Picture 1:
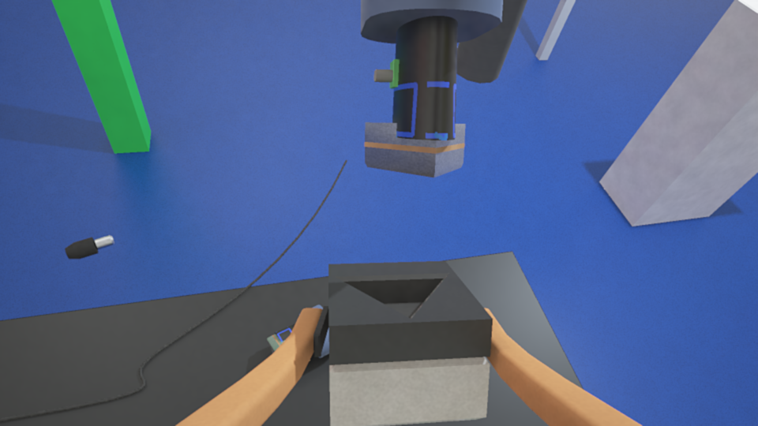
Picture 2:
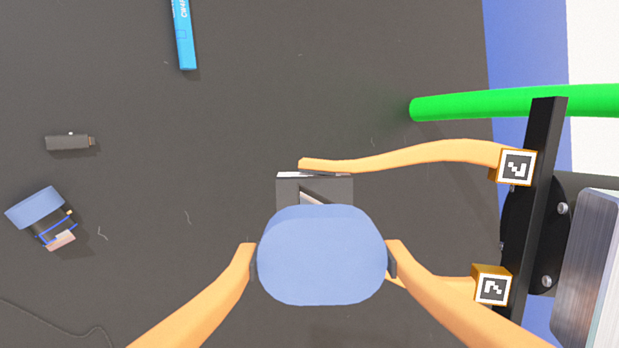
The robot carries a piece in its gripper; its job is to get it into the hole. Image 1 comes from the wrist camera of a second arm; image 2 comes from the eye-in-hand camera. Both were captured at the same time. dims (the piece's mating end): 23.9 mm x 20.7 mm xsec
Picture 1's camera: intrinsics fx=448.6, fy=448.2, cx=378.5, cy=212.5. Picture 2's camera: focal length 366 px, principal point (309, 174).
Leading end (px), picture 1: (420, 170)
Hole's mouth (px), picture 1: (397, 287)
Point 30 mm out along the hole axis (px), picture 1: (400, 160)
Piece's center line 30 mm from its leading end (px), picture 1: (425, 28)
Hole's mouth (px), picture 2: (314, 211)
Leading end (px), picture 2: (317, 218)
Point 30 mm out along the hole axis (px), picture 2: (316, 231)
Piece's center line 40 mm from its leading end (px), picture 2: (321, 254)
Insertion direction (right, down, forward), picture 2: [-0.01, -0.16, 0.99]
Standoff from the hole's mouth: 27.8 mm
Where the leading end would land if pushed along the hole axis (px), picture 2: (315, 202)
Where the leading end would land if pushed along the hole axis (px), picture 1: (417, 287)
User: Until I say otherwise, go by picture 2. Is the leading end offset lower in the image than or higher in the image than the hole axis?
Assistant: Higher
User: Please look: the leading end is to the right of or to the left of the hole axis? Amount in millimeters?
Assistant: Right, 0.3 mm
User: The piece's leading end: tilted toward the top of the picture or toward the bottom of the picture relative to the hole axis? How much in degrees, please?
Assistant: Down, 0.5°
